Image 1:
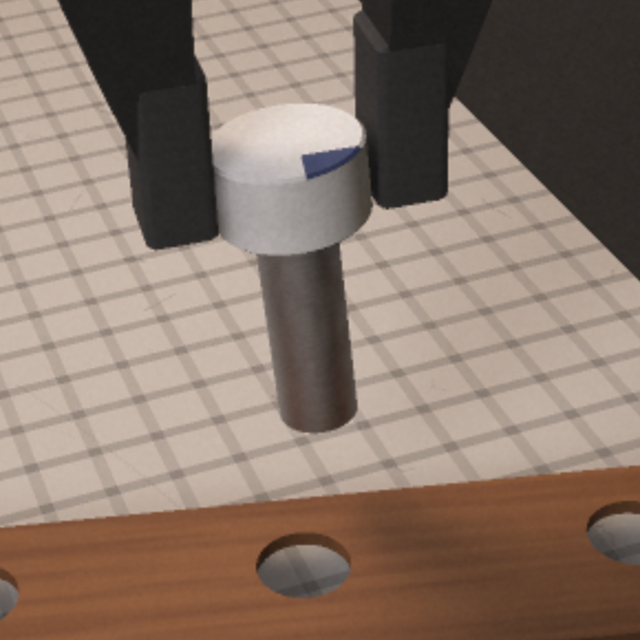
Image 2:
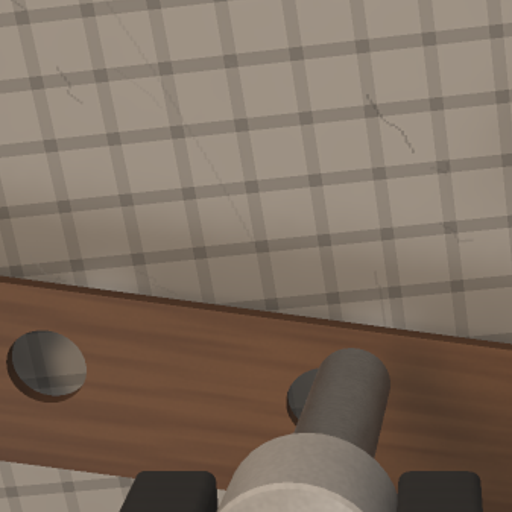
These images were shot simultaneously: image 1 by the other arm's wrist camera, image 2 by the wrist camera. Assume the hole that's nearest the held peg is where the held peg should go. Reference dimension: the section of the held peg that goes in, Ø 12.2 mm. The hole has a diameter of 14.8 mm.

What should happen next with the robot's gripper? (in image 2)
Swing the held peg's rear end 4° right, pivoting on its tip. Move the held peg 4.0 mm left and 15.6 mm to the far side. Then slide it straight in.
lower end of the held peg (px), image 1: (318, 408)
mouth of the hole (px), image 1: (303, 564)
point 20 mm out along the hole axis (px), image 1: (298, 465)
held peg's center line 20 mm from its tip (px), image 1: (304, 302)
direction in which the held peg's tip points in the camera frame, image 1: [0.14, 0.79, 0.59]
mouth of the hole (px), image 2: (325, 403)
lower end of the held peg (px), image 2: (353, 382)
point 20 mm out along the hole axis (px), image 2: (313, 466)
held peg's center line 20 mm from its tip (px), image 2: (333, 447)
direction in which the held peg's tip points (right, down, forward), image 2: [0.09, -0.25, 0.96]
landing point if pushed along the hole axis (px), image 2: (361, 332)
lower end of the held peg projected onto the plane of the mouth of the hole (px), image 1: (322, 497)
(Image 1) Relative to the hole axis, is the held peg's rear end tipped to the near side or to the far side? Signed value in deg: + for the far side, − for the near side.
+1
